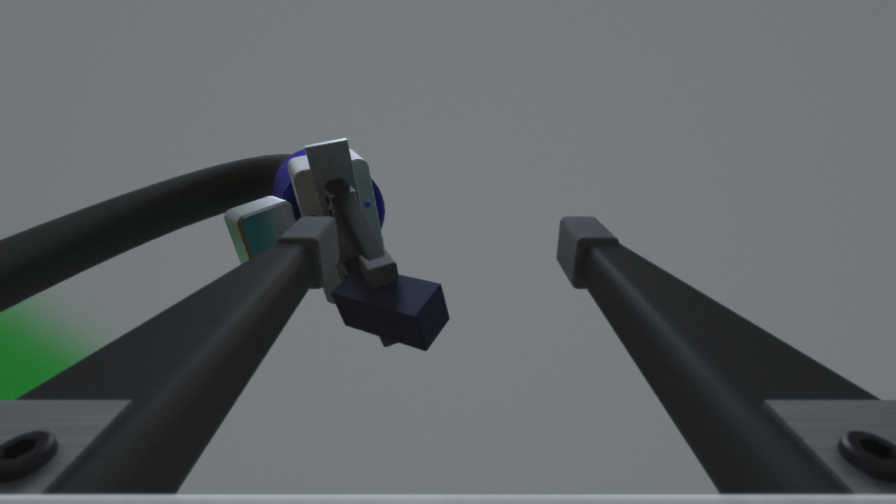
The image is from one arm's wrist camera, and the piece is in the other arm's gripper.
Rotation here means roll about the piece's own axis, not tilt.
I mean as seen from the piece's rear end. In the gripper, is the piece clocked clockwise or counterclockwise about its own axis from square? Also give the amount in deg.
clockwise, 9°
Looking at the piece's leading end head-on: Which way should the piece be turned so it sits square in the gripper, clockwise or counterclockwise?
clockwise
